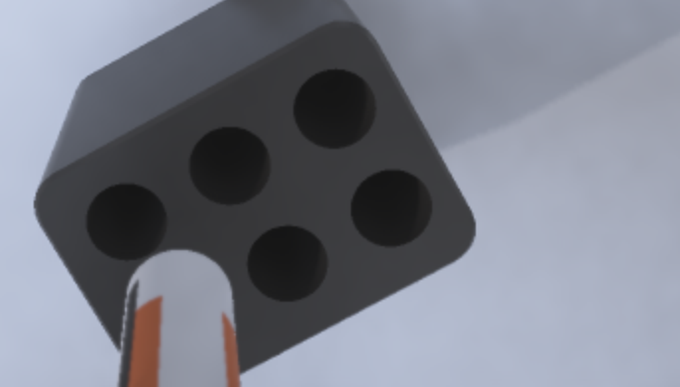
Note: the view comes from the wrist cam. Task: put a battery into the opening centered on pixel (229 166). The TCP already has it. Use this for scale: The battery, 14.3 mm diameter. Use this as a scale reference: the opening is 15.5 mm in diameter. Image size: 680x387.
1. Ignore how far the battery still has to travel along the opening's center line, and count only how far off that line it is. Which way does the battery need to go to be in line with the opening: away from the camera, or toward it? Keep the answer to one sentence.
It needs to go away from the camera.
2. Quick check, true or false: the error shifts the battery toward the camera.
True
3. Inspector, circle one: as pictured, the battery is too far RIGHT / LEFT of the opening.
Left
